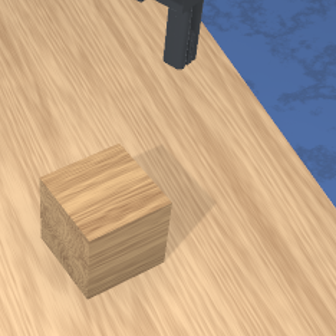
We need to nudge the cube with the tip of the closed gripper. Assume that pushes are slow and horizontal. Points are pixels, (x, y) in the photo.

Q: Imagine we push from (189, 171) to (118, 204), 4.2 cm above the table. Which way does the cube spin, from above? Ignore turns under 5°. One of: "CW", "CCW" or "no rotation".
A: no rotation
